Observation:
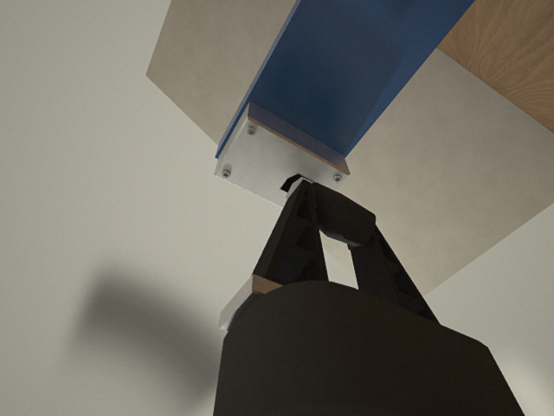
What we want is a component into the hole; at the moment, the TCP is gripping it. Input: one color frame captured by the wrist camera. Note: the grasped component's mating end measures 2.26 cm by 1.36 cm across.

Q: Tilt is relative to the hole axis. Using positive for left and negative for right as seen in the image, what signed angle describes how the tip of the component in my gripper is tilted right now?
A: 24°
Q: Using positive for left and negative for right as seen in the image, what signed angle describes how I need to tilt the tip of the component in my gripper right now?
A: -24°
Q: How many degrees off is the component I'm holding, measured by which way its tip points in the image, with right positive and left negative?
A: -24°
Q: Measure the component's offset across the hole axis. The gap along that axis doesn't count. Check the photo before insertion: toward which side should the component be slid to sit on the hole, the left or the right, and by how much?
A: The left, 1.9 mm
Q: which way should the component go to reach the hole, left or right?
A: left
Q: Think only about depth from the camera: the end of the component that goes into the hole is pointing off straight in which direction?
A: Away from the camera
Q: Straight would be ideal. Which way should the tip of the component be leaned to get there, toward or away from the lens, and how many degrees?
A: Toward the lens, 9°
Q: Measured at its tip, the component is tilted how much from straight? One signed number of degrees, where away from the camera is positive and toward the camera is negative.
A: +9°
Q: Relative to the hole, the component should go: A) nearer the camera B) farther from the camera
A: B
